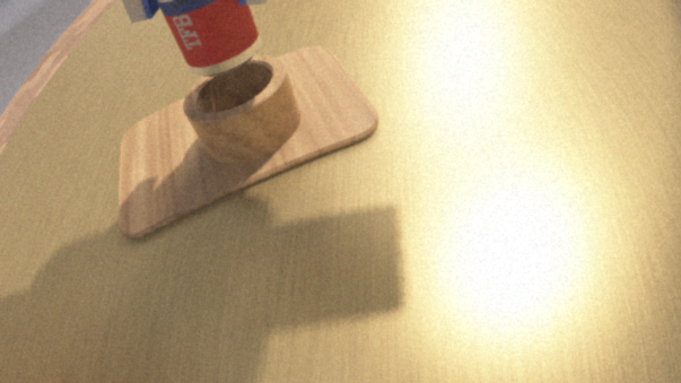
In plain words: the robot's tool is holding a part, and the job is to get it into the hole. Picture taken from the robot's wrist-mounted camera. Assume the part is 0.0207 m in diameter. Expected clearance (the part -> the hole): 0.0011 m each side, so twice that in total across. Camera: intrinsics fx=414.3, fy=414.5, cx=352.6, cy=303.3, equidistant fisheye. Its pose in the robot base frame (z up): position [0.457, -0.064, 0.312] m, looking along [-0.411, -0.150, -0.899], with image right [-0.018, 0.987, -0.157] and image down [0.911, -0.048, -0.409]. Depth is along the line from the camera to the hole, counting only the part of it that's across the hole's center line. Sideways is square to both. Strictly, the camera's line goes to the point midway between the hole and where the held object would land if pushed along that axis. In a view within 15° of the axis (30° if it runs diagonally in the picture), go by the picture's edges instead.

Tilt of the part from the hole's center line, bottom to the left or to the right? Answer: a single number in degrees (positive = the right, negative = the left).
-1
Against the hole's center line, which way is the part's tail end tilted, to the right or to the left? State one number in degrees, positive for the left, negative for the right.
-1
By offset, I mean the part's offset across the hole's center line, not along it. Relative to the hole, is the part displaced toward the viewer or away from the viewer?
Away from the viewer
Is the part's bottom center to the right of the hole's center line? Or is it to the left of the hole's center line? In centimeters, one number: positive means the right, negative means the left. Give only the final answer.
0.2
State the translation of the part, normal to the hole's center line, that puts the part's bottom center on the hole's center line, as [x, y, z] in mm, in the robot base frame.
[3.2, -0.2, 0.0]
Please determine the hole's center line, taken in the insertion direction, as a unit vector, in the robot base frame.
[0.00, 0.00, -1.00]
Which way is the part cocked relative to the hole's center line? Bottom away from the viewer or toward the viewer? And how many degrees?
1° toward
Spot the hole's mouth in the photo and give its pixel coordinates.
(232, 84)
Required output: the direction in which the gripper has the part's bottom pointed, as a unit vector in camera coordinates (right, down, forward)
[0.15, 0.43, 0.89]
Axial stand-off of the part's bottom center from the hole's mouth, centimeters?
0.7 cm
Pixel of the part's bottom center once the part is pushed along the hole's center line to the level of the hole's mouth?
(235, 77)
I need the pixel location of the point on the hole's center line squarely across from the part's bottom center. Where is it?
(224, 66)
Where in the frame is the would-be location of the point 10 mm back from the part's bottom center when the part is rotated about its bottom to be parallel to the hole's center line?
(214, 30)
